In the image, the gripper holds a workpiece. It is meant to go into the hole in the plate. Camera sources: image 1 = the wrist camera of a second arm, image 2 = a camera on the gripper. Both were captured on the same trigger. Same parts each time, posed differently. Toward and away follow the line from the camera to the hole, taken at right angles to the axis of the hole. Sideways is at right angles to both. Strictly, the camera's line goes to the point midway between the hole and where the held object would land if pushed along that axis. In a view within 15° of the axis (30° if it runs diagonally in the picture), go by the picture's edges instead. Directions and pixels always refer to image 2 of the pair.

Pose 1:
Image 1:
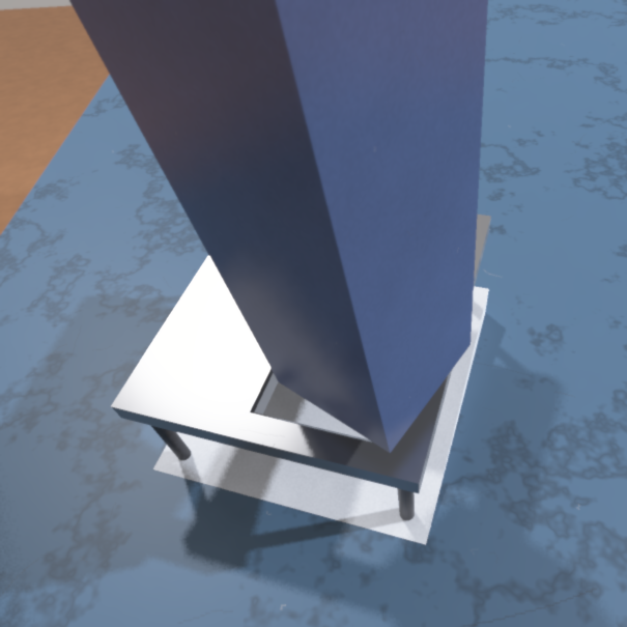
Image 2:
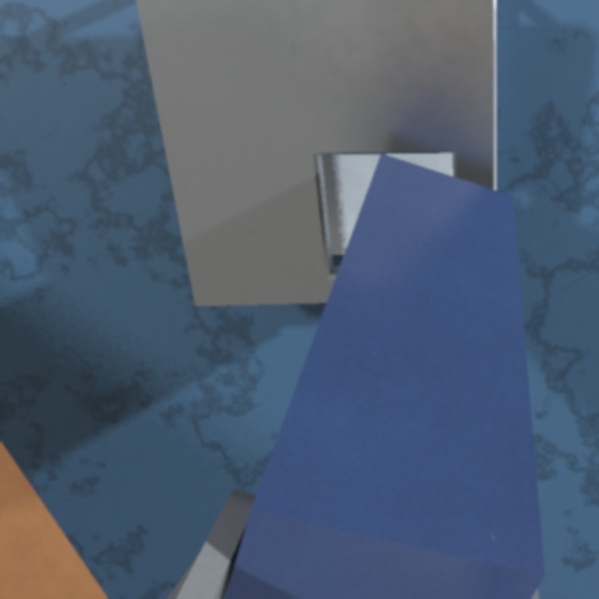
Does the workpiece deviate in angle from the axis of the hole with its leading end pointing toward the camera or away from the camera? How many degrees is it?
toward, 4°
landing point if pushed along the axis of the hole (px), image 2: (428, 220)

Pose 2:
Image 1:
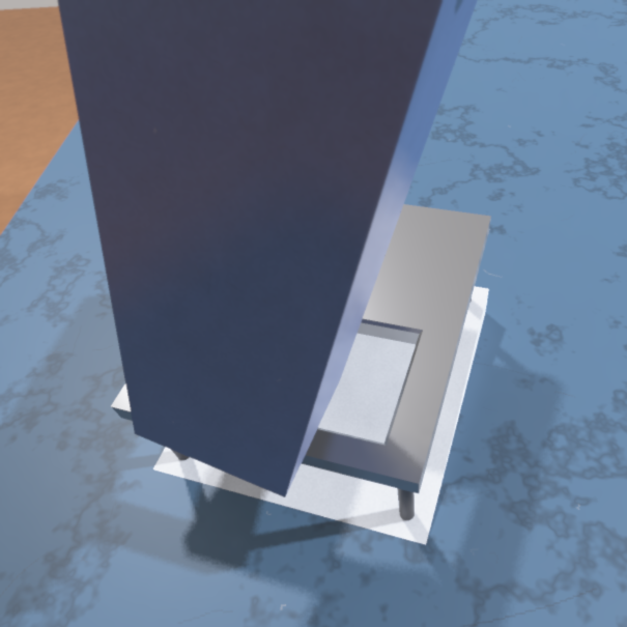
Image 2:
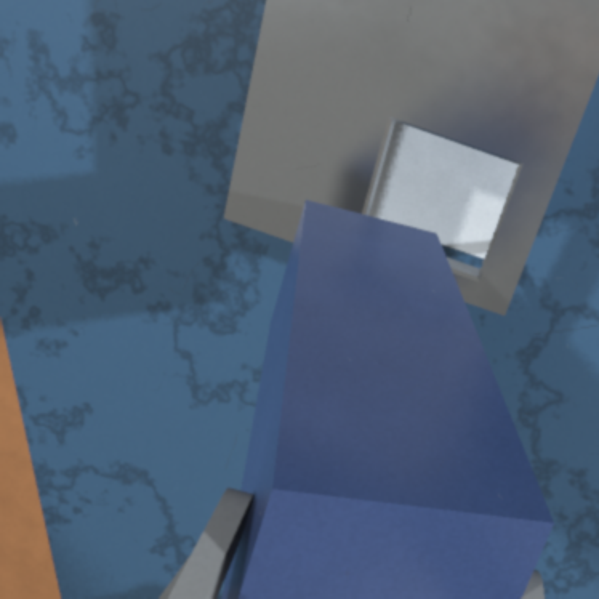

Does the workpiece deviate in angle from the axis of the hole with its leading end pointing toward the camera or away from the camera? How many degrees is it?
away, 12°

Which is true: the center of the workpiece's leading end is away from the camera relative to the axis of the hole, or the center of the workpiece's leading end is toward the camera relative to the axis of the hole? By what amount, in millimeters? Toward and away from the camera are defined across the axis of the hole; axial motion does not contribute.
away, 27.9 mm
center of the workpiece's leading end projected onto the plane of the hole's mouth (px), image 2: (367, 256)

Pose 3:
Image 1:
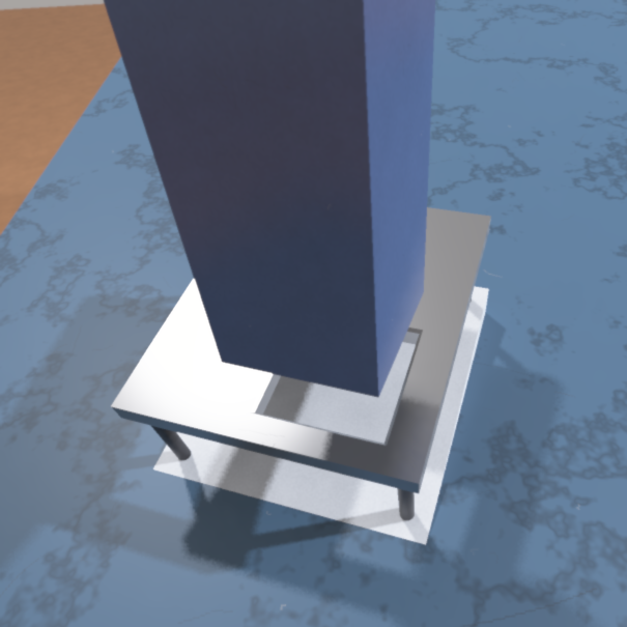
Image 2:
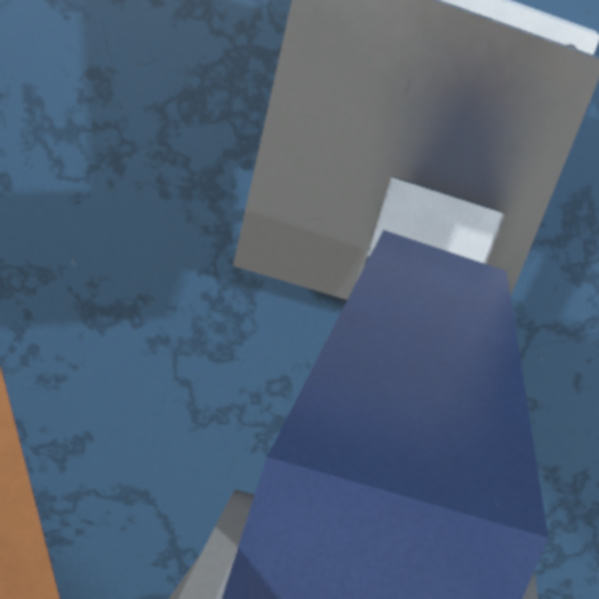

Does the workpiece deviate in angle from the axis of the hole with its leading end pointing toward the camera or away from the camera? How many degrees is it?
away, 10°

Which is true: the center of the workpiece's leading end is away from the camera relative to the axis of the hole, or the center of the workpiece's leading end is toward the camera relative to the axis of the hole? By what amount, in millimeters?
away, 6.2 mm
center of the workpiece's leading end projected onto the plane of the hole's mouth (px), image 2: (434, 264)
